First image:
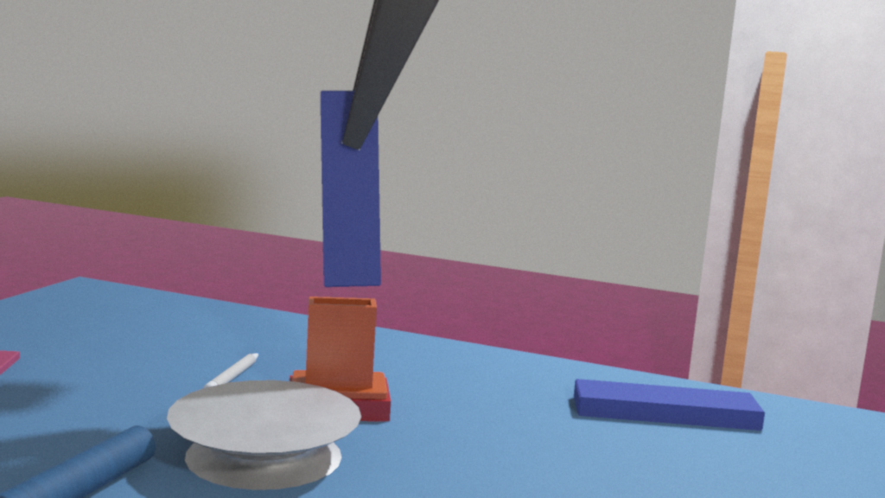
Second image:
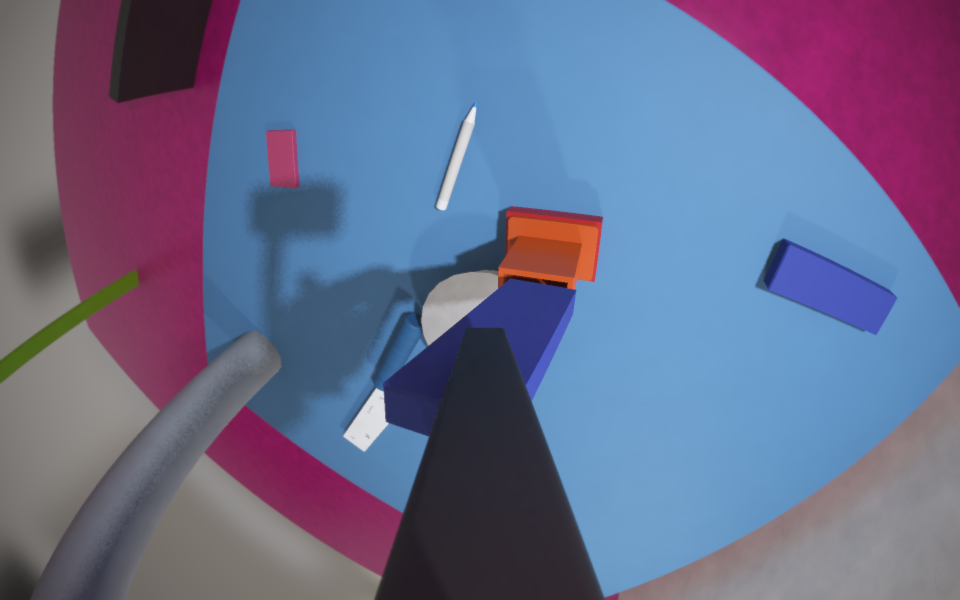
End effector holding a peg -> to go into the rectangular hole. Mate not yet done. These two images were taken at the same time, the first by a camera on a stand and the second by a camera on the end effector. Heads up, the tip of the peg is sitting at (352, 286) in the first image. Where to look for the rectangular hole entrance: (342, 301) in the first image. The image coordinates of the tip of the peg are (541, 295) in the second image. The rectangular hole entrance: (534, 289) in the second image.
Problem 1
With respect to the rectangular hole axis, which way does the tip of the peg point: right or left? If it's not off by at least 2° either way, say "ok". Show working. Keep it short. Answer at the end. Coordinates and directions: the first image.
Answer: Tip at (352, 286)
50 mm back along its center line: (350, 213)
If it were straight, that would be at (355, 214)
The difference has a component of 5.0 px left
At about 1.48 px/mm, that's 5.0 / 1.48 = 3.4 mm
Its back end leans asin(3.4 / 50) = 4° that way, so its tip points right
So: right

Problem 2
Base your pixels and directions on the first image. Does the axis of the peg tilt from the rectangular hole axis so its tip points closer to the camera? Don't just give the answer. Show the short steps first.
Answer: If it were straight, the peg would be seen about 76° from end-on
It's seen about 87° from end-on
Its back end leans 87 - 76 = 11° farther from the camera, so its tip points closer to the camera
So: yes

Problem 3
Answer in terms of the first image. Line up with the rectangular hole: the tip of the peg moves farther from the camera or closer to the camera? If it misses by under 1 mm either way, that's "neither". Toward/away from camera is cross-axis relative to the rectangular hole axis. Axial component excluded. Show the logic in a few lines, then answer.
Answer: The first image: tip at (352, 286), rectangular hole at (342, 301)
The second image: tip at (541, 295), rectangular hole at (534, 289)
Let g be the gap along the axis, d the offset away from the first image's camera, and s the offset to the right in the first image
s ≈ 6.1 mm
In the first image it looks 10.8 mm out along the axis: 0.96 g + 0.27 d = 10.8
In the second image it looks 1.8 mm out along the axis: 0.49 g - 0.85 d - 0.22 s = 1.8
Solving: g = 10.6 mm, d = 2.4 mm
So: closer

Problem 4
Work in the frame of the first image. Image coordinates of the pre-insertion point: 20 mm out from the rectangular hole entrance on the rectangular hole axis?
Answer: (343, 273)

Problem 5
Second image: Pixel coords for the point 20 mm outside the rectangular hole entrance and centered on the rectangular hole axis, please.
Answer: (527, 305)

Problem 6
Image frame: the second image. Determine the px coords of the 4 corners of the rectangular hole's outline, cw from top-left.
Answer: (503, 273), (567, 282), (565, 304), (502, 295)

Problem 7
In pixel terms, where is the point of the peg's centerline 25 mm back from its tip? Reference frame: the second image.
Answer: (531, 309)

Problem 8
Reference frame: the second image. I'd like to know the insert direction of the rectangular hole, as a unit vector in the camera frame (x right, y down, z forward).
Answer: [0.30, -0.46, 0.83]

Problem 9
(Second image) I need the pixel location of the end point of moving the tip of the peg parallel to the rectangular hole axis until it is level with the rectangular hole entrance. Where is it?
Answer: (544, 287)

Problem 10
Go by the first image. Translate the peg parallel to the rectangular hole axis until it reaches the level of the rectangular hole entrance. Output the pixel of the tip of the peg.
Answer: (351, 301)

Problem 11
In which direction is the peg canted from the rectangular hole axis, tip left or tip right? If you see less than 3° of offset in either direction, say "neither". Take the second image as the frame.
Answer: right

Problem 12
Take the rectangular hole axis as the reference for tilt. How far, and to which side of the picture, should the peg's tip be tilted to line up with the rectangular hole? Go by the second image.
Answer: 6° to the left

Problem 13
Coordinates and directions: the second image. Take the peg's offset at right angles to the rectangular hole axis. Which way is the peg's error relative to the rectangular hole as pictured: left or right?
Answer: Right

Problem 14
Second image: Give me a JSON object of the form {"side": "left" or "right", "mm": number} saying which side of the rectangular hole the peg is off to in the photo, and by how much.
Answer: {"side": "right", "mm": 5.5}

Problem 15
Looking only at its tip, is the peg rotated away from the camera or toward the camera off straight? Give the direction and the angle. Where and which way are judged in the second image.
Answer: Away from the camera, 10°

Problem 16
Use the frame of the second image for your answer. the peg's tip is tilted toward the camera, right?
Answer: no
